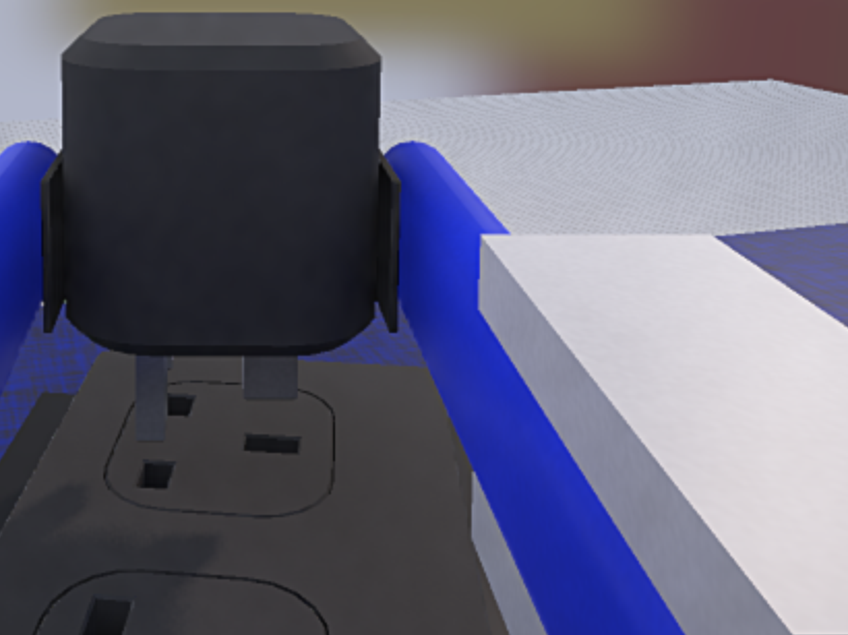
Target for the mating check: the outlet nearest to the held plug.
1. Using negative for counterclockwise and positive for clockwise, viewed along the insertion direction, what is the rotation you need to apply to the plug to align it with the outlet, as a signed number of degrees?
+7°
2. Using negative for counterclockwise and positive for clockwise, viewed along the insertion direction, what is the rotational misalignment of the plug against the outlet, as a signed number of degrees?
-7°
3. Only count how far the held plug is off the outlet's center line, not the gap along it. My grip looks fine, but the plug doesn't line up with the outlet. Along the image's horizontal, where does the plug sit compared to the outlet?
To the left of it.
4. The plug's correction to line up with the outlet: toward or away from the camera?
Away
